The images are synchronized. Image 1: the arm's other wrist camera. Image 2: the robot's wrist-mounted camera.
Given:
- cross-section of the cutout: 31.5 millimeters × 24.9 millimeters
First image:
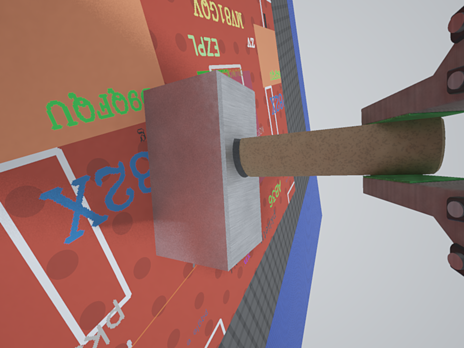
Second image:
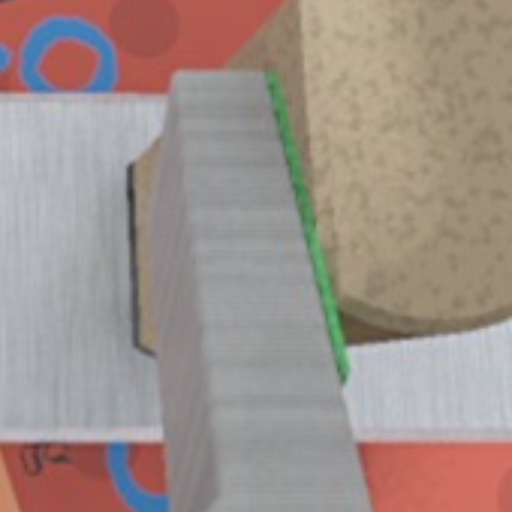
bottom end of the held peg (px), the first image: (249, 153)
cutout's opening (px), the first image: (244, 153)
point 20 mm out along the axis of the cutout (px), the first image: (274, 151)
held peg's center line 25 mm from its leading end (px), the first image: (288, 150)
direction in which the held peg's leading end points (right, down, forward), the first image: [-0.87, 0.02, 0.49]
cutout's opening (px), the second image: (192, 254)
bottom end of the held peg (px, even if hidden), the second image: (197, 252)
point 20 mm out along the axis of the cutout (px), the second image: (222, 239)
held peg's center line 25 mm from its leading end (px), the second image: (237, 231)
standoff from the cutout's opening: 0.0036 m
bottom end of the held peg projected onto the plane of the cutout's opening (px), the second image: (192, 254)
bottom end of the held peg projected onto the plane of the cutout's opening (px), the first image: (244, 153)

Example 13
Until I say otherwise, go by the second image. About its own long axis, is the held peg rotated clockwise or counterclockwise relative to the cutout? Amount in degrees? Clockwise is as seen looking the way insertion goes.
0.0°

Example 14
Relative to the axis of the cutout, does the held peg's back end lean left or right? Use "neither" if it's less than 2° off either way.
neither

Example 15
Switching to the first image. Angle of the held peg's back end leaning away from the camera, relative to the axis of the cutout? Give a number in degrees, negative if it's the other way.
0.0
